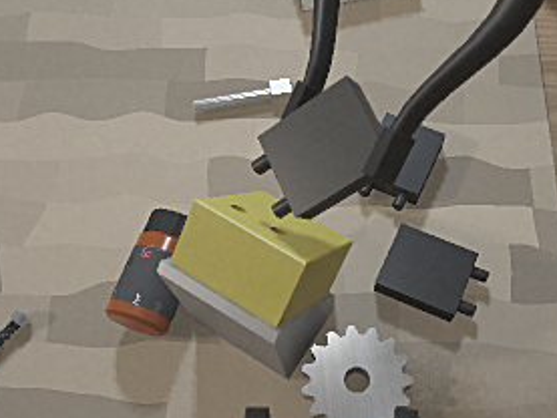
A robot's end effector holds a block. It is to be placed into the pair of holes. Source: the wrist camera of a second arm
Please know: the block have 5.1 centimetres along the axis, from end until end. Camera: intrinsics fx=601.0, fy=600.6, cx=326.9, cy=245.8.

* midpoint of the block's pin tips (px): [265, 190]
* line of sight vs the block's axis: 68°
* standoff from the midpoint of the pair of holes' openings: 13.8 mm
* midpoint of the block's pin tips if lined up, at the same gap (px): [271, 189]

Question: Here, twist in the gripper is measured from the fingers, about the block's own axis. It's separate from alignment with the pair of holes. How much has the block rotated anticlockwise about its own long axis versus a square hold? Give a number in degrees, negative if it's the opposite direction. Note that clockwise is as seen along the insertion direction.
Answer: 21

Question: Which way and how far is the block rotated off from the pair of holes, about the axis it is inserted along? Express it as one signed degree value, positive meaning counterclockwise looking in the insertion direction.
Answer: -11°

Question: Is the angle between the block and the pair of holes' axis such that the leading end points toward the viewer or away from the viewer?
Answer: away

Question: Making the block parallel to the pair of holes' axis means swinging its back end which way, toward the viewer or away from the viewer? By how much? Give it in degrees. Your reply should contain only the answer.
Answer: 12° away

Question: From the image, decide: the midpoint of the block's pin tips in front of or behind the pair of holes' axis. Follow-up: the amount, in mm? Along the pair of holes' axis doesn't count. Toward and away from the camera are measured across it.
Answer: Hard to tell from this view: probably between 7.0 mm in front and 5.0 mm behind. I'd look again from closer, or from another side.

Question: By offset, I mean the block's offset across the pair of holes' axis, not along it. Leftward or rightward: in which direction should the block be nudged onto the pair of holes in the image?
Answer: Rightward

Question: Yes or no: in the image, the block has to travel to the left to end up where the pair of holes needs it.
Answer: No

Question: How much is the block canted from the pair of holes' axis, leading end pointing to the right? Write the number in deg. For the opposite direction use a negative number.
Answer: -31

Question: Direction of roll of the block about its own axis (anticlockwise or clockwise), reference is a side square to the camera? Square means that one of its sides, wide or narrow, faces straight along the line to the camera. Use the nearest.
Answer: clockwise
